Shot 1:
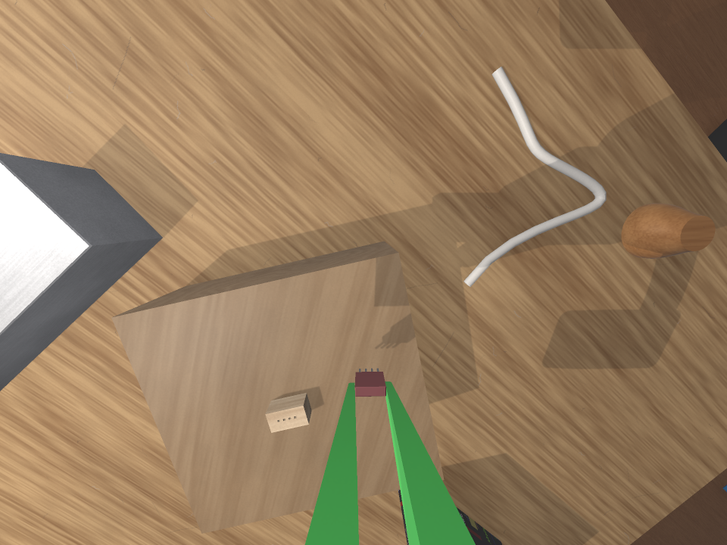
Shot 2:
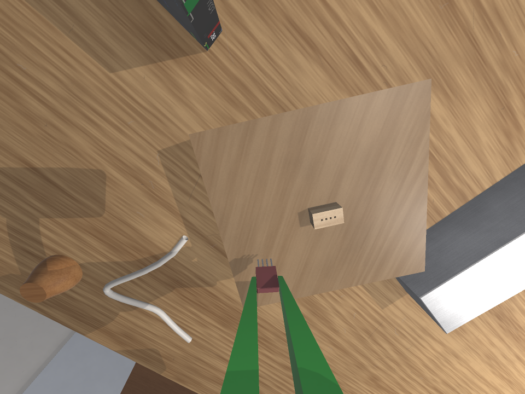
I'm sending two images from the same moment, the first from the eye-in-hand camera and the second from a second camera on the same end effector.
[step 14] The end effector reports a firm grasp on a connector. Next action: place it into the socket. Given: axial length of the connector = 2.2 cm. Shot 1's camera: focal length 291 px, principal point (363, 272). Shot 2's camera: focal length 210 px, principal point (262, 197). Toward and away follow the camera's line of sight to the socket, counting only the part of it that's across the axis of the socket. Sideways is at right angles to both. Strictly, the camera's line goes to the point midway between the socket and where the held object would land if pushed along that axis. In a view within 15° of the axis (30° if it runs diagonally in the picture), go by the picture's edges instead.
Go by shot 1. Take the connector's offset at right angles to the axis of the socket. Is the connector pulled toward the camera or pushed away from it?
pulled
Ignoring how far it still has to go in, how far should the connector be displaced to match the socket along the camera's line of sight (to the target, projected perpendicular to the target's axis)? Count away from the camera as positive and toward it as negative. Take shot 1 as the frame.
+29.9 mm
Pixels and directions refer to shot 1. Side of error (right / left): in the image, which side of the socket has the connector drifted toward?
Right
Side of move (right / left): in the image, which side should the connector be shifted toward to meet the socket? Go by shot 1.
Left
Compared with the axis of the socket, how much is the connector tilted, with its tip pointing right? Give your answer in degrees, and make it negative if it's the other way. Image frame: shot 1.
3
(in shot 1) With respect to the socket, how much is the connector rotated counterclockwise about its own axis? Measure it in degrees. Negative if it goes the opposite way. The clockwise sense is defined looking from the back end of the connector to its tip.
-12
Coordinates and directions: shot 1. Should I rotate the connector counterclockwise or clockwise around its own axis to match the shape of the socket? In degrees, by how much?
12 degrees counterclockwise
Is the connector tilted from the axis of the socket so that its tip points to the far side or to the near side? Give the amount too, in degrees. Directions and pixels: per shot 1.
9 degrees to the far side
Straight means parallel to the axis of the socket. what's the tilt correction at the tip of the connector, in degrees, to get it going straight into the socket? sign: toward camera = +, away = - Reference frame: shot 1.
+9°
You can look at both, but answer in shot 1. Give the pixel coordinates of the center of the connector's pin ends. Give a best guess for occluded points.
(368, 369)
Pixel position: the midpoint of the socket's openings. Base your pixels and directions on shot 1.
(287, 419)
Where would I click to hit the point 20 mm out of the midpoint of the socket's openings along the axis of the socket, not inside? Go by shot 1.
(275, 455)
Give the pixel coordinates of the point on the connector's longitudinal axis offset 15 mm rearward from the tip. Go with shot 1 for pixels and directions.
(369, 383)
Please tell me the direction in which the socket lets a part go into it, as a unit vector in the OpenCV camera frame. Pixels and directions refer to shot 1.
[-0.04, -0.19, 0.98]
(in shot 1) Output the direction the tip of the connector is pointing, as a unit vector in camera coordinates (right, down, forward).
[-0.01, -0.04, 1.00]
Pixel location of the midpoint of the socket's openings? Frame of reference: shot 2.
(328, 218)
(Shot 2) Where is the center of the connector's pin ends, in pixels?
(264, 259)
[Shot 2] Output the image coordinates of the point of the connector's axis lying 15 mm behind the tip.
(266, 279)
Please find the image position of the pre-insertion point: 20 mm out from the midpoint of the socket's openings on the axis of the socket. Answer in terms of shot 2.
(342, 235)
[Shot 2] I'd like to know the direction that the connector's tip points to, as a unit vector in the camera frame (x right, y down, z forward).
[-0.08, -0.45, 0.89]
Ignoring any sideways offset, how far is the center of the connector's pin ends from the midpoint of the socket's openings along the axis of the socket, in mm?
1.8 mm
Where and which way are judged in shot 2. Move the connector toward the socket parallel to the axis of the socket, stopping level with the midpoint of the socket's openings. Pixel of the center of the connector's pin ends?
(264, 257)
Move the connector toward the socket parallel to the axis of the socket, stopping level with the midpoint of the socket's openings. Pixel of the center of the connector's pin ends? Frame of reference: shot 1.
(368, 367)
